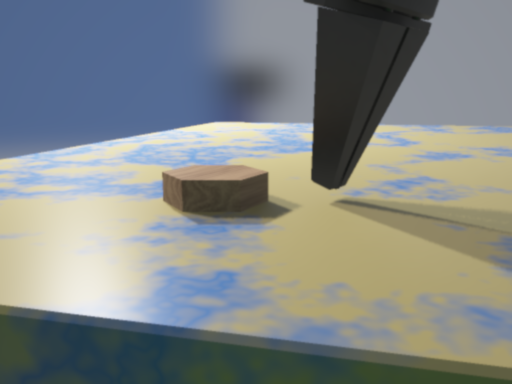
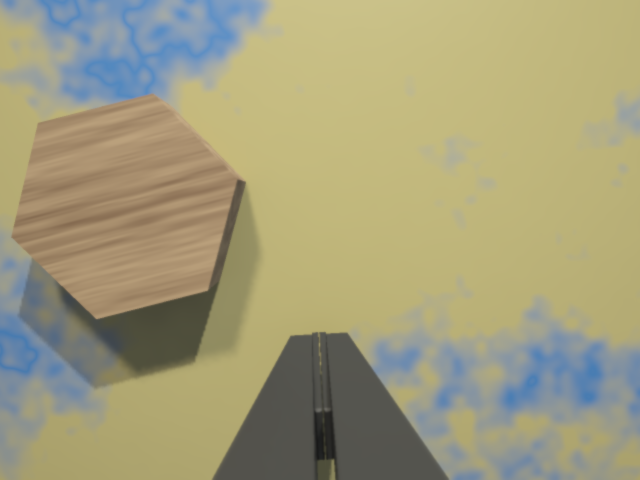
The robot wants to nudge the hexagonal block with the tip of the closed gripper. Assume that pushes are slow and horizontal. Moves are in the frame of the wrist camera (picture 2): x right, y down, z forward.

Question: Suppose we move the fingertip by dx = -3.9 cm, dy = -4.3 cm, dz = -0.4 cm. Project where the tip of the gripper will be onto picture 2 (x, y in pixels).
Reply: (186, 209)

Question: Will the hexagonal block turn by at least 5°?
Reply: Yes

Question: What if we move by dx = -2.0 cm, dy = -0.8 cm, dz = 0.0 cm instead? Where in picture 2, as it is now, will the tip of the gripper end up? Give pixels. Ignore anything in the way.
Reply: (252, 326)
